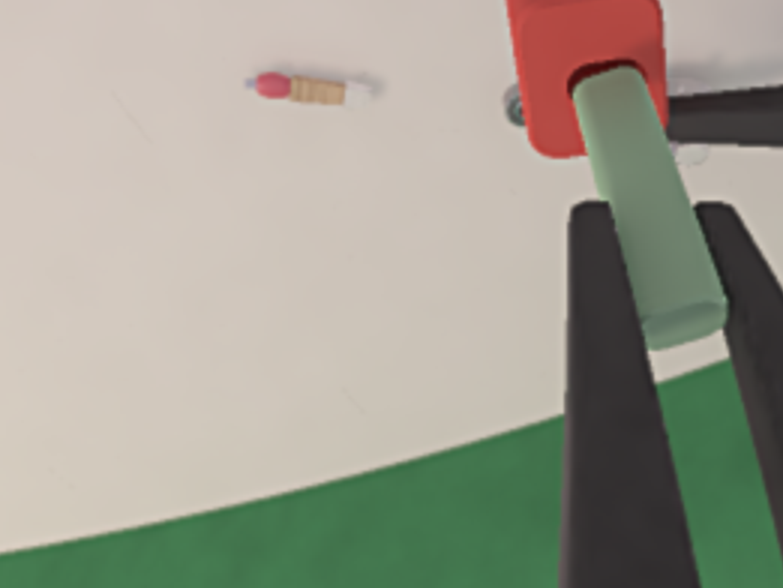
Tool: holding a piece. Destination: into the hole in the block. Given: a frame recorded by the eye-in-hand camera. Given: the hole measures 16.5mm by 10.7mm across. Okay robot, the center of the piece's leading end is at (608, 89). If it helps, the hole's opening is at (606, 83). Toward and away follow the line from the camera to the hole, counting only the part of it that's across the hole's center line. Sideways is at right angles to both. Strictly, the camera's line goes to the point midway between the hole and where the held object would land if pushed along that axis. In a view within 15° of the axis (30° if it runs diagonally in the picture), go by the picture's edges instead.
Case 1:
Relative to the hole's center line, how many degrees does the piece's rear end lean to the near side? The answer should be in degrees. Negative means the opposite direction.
3
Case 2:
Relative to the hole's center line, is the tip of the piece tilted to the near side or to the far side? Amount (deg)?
3° to the far side
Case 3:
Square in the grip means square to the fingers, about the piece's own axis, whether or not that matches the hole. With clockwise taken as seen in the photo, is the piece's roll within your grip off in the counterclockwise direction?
Yes
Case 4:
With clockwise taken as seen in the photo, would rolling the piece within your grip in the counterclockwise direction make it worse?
Yes
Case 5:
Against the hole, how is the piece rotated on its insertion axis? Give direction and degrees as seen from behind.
Anticlockwise 10°
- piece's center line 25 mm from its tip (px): (631, 160)
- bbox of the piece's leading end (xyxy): [576, 69, 640, 109]
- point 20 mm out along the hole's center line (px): (624, 141)
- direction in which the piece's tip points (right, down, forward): [0.02, -0.52, 0.85]
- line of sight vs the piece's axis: 32°
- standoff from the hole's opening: 2 mm
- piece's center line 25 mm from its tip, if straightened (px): (631, 165)
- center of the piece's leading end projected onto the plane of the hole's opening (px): (606, 82)
